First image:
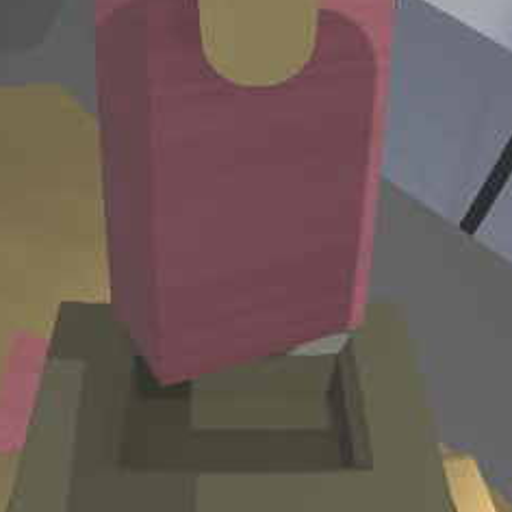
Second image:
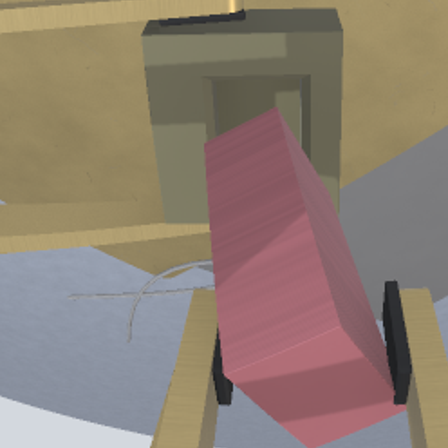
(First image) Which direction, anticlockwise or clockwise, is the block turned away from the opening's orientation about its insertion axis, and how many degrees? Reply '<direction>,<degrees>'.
anticlockwise,26

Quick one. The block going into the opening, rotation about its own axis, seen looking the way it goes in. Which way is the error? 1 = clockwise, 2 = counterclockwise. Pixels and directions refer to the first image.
2

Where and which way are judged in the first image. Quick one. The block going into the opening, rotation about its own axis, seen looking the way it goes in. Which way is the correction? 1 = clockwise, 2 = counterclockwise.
1

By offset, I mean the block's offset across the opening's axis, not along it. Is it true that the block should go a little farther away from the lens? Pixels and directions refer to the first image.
No

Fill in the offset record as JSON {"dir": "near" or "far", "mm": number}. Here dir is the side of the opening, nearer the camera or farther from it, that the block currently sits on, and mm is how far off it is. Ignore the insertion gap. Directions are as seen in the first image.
{"dir": "far", "mm": 2.3}

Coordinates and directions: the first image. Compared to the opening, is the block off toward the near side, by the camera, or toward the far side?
Toward the far side, 2.3 mm.

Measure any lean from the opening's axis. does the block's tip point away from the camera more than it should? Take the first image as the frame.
no

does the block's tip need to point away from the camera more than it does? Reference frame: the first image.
yes

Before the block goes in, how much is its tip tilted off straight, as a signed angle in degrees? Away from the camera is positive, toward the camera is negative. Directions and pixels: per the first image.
-7°

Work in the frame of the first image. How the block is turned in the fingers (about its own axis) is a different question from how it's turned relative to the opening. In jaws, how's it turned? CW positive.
-26°
